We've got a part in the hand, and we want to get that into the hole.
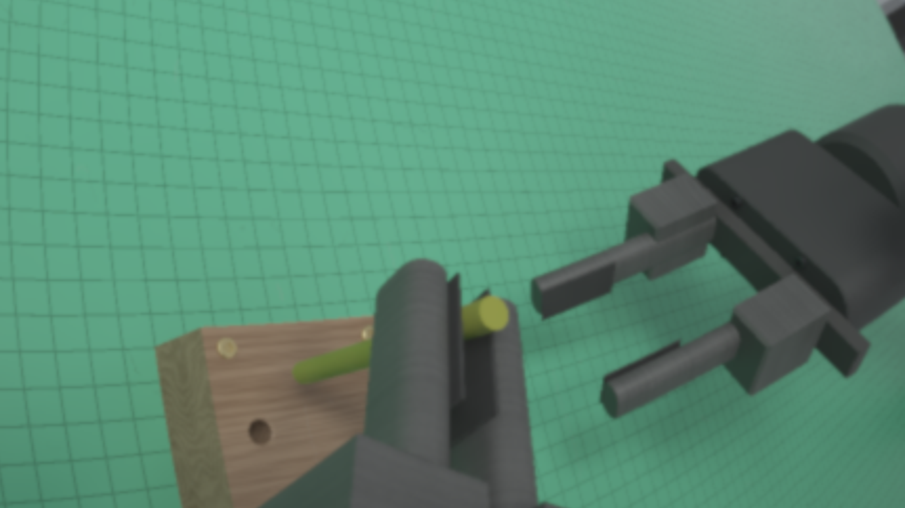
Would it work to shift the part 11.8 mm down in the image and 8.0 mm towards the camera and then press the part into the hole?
Not yet. Swing the part's tail end 7.0° away from the camera, pivoting on its leading end. Then make that move, and push it straight in.
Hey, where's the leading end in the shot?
[303, 372]
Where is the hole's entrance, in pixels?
[261, 431]
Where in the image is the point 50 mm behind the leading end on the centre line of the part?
[419, 337]
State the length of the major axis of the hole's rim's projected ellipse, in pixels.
24 px
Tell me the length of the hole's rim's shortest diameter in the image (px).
22 px
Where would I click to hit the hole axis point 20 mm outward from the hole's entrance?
[305, 425]
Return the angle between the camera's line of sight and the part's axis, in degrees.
25.1°
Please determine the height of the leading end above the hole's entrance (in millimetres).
11.7 mm
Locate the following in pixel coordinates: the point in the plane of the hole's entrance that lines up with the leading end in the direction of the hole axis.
[278, 379]
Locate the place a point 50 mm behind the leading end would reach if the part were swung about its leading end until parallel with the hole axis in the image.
[445, 330]
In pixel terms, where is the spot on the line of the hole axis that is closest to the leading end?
[286, 428]
